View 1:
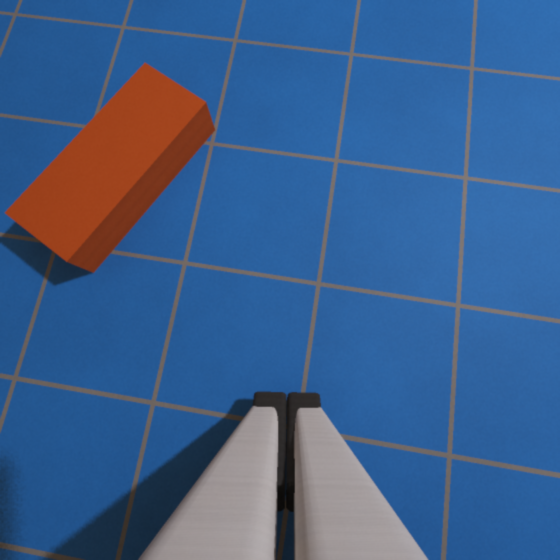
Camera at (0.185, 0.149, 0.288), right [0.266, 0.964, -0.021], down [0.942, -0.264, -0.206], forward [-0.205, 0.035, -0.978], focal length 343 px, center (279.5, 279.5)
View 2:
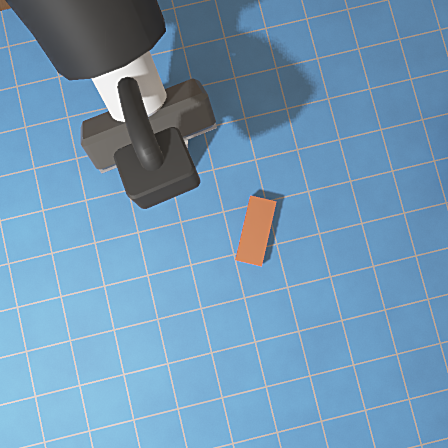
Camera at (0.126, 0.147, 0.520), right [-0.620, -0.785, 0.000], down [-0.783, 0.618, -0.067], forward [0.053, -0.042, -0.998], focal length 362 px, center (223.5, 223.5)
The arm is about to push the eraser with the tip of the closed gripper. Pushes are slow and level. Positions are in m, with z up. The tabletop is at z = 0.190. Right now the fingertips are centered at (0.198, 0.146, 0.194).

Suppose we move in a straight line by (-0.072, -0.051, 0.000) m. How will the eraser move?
It slides, and turns clockwise by about 40° (seen from above).
